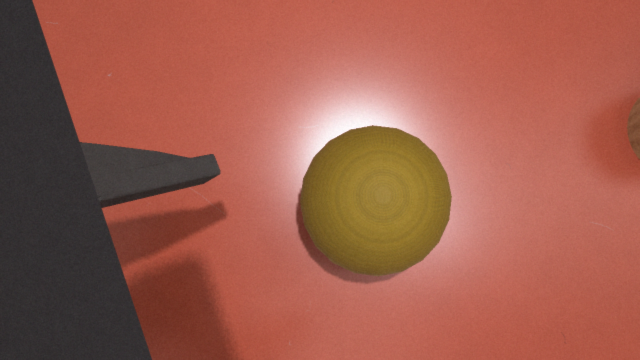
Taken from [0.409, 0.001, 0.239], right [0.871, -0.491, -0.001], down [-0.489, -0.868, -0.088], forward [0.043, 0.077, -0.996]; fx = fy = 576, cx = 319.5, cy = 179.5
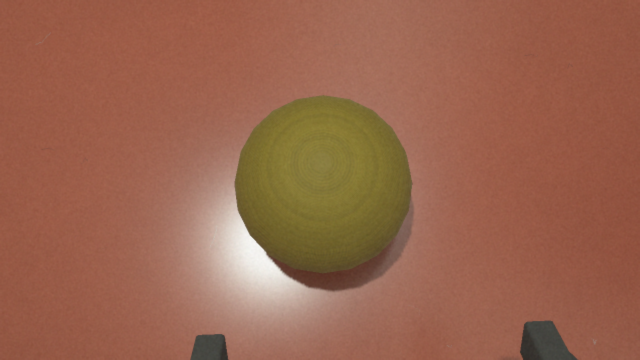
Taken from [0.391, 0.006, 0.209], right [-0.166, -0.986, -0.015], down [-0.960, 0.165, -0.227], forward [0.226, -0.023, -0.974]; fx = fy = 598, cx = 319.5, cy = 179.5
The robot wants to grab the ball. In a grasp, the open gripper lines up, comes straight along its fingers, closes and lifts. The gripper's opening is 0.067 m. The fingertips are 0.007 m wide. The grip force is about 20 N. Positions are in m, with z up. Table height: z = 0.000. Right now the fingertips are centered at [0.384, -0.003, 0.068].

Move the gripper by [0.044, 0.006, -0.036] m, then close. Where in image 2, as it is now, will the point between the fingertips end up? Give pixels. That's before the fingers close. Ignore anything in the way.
[318, 193]

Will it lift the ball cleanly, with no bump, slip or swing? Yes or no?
Yes

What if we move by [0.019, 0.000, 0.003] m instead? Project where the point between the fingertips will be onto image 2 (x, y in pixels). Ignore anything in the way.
[359, 259]

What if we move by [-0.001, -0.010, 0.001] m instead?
[419, 337]
